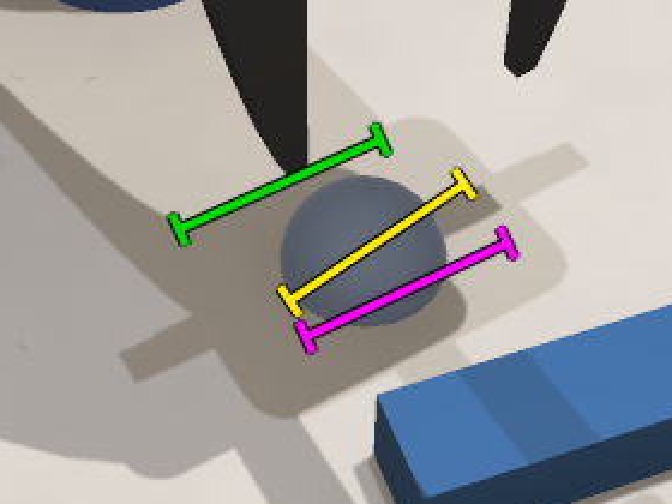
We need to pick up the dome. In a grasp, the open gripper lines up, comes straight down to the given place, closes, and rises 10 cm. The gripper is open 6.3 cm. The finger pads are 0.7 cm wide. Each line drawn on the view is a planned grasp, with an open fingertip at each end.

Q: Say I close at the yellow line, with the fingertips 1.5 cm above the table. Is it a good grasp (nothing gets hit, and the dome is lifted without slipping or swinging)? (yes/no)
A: no
